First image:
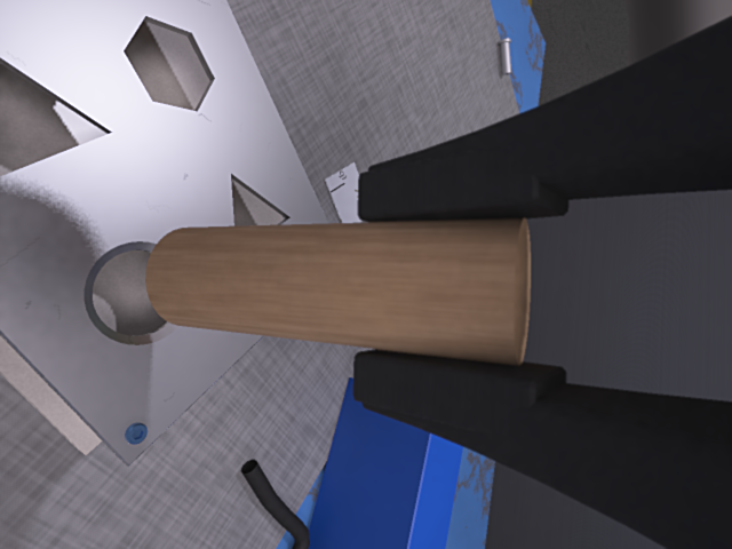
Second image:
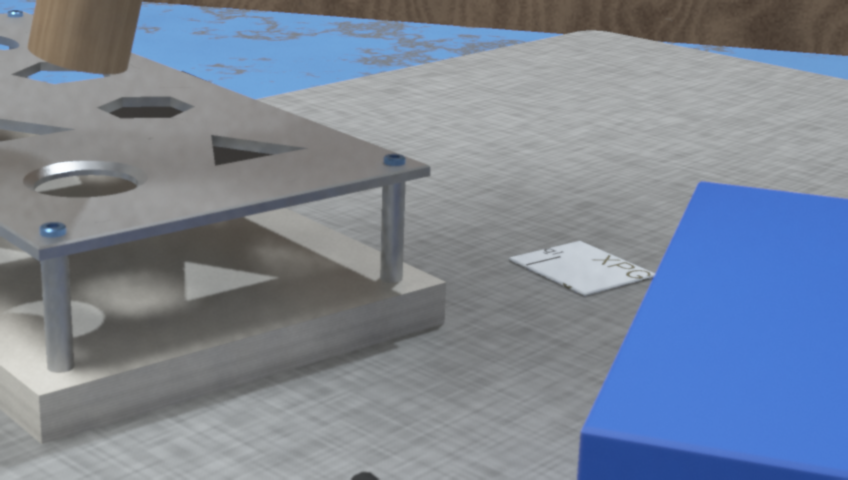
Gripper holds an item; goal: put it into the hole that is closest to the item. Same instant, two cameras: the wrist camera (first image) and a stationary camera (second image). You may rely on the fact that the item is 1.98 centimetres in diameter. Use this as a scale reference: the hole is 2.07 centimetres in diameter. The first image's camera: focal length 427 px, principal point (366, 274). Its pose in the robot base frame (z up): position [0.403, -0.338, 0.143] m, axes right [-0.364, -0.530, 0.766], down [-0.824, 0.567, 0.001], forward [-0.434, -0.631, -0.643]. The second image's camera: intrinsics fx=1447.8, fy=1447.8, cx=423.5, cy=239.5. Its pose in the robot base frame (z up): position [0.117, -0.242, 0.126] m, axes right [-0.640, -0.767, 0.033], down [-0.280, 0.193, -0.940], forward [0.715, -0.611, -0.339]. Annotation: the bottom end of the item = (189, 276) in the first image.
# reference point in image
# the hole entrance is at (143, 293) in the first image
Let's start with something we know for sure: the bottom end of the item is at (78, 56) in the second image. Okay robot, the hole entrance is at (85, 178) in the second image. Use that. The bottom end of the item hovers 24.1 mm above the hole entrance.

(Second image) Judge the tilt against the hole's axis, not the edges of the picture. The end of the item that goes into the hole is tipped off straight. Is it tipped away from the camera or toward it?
away

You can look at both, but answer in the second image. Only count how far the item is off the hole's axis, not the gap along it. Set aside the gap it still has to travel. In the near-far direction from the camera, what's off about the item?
It's too far from the camera.

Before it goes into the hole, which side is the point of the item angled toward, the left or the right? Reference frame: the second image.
It's angled toward the left.

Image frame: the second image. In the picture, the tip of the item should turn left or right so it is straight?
right
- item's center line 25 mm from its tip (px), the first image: (291, 281)
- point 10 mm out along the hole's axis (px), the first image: (162, 294)
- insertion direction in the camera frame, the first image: [-0.77, 0.00, 0.64]
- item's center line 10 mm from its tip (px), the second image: (87, 8)
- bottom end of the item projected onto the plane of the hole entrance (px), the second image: (83, 172)
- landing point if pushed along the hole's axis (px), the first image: (139, 276)

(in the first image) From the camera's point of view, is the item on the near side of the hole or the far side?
The near side.
